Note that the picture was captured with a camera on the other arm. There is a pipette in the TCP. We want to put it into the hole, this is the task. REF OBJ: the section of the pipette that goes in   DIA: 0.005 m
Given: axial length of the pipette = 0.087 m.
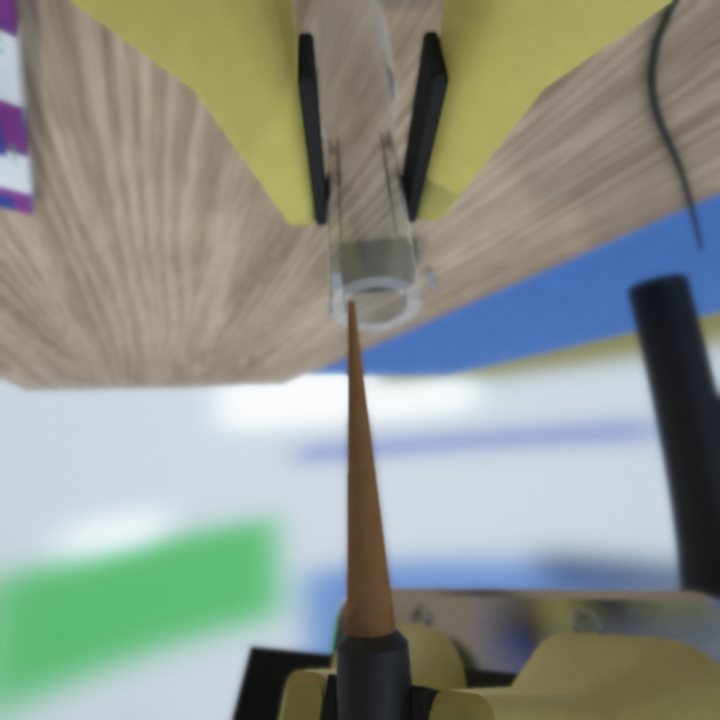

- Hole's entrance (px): (375, 307)
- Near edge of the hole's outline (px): (374, 287)
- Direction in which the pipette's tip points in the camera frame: [-0.06, -0.90, 0.44]
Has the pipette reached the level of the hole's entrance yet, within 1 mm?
Yes
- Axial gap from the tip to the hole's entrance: 0.5 mm
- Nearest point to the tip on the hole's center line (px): (375, 309)
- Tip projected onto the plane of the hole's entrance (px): (351, 300)
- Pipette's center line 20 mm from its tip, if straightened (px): (359, 433)
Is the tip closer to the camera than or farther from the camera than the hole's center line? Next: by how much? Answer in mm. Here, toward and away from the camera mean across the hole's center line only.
2.3 mm closer
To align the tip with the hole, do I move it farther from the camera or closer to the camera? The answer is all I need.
Farther
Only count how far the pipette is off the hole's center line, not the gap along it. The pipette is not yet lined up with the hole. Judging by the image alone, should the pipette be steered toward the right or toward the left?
Toward the right
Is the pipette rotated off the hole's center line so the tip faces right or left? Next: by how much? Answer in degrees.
0°
